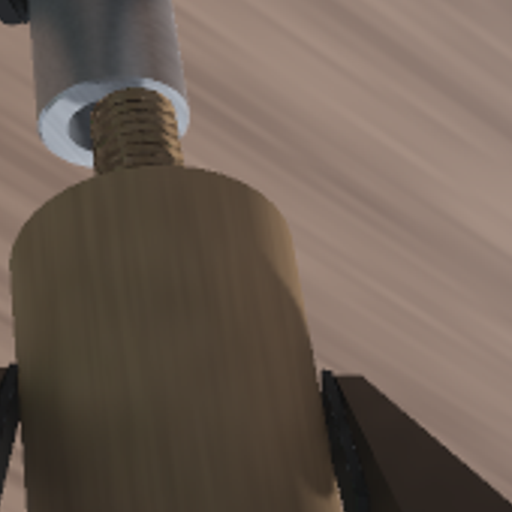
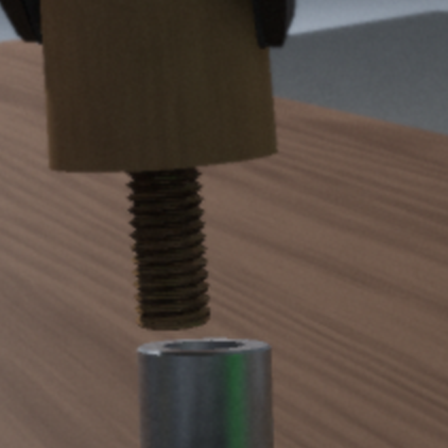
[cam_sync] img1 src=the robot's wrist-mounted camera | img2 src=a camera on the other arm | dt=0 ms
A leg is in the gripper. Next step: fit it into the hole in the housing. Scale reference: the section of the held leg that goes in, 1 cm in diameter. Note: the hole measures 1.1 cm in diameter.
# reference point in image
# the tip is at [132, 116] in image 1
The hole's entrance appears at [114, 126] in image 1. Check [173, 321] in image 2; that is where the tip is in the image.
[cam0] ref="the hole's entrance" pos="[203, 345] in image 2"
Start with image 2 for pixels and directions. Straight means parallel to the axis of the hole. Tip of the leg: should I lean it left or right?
Left.
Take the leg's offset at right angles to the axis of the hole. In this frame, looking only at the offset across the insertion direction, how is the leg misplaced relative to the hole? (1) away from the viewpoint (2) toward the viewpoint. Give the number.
2
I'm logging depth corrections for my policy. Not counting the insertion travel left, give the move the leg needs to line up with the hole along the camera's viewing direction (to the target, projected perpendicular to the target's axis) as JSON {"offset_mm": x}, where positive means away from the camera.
{"offset_mm": 5.6}
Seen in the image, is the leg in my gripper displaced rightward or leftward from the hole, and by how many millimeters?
Leftward, 3.9 mm
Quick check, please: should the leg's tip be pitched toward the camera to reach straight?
Yes
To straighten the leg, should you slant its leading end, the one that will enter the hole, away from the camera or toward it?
toward
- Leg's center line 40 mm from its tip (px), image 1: [171, 428]
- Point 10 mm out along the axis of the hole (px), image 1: [122, 198]
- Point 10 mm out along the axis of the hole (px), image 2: [201, 270]
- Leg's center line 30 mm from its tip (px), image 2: [157, 86]
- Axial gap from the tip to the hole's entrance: 0.0036 m
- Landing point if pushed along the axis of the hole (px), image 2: [174, 350]
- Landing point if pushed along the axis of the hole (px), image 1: [129, 90]
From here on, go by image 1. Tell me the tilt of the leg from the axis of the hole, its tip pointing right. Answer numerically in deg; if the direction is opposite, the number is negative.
0.3
